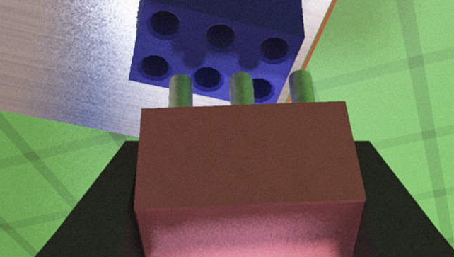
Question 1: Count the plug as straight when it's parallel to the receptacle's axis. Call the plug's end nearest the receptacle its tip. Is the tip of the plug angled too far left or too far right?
Too far left
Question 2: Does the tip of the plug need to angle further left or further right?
Further right
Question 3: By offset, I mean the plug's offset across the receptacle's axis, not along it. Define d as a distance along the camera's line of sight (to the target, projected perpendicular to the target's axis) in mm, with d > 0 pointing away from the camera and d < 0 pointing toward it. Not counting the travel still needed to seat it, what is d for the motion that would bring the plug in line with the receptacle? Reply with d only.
-1.4
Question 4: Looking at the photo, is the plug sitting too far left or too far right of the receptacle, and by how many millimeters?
Too far right, 6.1 mm
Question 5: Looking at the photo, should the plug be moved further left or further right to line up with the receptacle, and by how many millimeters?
Further left, 6.1 mm
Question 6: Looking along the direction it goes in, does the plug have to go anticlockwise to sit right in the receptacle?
No
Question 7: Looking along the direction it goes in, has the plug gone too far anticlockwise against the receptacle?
Yes
